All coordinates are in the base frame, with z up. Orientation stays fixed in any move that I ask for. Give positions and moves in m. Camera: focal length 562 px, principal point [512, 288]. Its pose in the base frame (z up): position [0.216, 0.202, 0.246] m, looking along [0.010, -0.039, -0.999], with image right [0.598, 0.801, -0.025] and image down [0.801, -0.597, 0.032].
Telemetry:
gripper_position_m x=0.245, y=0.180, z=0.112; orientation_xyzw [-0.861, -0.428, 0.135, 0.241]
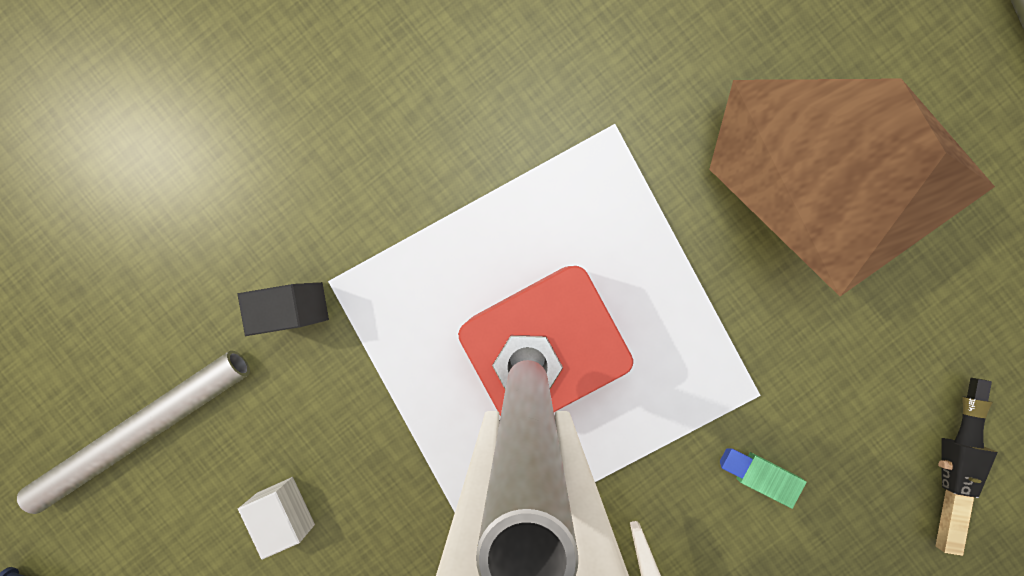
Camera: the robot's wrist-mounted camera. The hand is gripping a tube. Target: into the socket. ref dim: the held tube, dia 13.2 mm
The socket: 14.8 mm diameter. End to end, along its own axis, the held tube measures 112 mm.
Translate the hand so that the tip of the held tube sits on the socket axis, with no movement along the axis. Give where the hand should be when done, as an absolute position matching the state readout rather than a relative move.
x=0.245, y=0.180, z=0.112
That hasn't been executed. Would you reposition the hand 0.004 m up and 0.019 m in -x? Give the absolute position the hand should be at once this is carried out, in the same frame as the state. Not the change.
x=0.226, y=0.180, z=0.116
